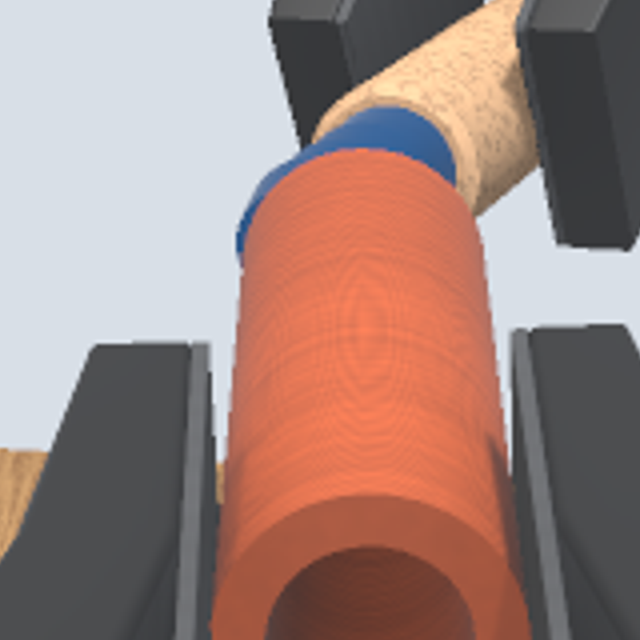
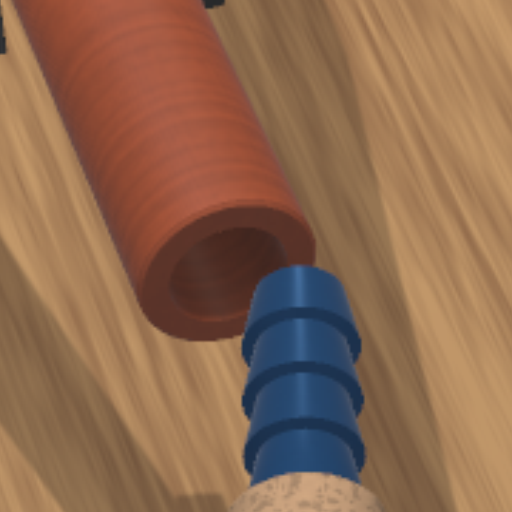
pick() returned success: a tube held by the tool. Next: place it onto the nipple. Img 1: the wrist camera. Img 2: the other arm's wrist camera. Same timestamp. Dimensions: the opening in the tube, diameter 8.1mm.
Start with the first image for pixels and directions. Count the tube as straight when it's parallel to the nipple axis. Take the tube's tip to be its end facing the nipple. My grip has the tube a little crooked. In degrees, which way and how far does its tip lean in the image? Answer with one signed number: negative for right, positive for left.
17°
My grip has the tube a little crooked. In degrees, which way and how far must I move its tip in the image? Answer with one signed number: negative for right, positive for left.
-17°
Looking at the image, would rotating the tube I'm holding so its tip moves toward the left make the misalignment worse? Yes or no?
Yes
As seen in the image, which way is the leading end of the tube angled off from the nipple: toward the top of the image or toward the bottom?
top
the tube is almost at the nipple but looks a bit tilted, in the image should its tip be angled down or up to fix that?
its tip should be angled down.
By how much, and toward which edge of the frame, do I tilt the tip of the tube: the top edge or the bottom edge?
2° toward the bottom edge
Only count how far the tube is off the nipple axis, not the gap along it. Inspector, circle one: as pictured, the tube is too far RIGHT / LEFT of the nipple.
Right
